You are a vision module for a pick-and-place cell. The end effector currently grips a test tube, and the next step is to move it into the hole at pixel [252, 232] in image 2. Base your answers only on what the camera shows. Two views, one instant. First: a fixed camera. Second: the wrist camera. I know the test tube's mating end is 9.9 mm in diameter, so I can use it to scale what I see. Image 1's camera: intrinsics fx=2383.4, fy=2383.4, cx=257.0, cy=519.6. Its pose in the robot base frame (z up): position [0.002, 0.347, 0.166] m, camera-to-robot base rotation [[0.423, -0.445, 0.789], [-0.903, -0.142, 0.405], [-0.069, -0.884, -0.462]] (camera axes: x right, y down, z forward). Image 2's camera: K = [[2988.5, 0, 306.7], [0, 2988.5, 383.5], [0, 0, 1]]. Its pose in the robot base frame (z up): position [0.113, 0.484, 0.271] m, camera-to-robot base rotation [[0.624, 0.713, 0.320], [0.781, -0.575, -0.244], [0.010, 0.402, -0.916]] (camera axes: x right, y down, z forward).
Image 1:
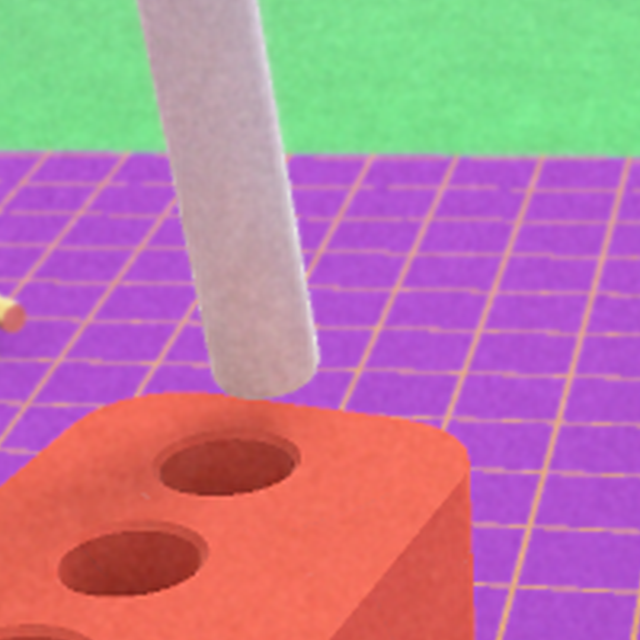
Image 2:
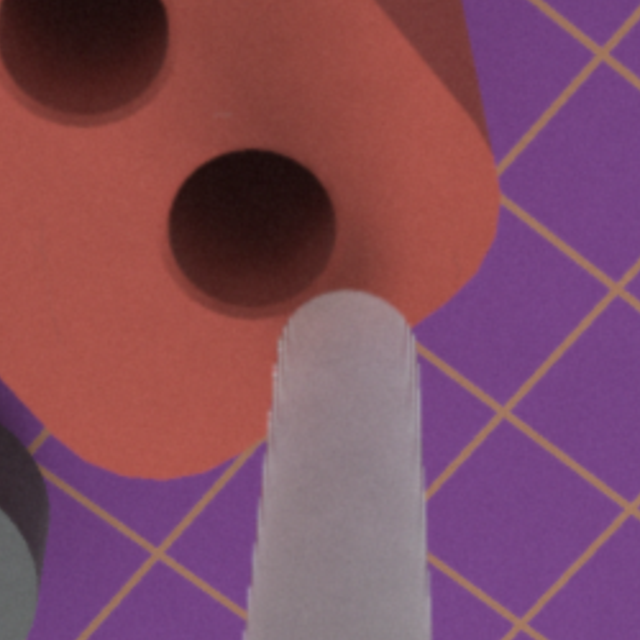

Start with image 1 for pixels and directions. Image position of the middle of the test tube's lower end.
(267, 374)
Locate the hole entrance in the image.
(226, 461)
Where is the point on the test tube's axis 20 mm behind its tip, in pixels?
(230, 175)
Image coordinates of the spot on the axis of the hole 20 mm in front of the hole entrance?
(208, 250)
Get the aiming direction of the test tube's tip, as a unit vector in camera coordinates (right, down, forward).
[0.17, 0.83, 0.53]
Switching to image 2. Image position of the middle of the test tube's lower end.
(347, 355)
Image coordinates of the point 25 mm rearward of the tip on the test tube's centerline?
(343, 465)
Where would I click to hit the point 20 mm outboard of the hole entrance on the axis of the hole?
(250, 342)
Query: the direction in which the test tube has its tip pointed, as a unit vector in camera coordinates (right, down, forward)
[0.02, -0.28, 0.96]
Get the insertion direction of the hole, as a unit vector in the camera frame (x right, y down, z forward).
[-0.01, -0.40, 0.92]
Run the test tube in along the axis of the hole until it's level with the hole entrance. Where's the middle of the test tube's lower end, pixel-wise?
(346, 333)
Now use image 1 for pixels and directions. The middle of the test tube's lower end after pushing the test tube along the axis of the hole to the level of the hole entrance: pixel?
(270, 413)
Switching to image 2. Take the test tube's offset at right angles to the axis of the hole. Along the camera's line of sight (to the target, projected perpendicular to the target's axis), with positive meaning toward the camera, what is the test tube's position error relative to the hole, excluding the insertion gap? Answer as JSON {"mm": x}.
{"mm": -8}
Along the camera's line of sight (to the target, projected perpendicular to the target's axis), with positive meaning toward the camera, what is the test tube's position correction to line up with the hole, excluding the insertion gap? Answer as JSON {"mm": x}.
{"mm": 8}
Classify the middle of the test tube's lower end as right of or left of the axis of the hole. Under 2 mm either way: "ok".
right
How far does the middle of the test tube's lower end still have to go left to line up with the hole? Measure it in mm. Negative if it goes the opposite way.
7
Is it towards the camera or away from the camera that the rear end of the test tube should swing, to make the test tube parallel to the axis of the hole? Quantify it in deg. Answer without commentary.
7° away
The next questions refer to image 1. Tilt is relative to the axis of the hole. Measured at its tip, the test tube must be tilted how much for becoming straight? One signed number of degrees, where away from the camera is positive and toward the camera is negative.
-5°
